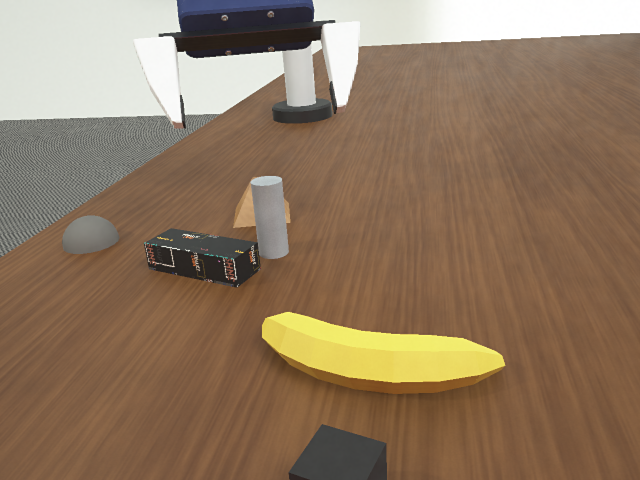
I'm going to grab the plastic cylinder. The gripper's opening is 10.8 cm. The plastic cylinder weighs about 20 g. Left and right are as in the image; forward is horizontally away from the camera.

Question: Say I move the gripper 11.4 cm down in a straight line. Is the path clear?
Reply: No.
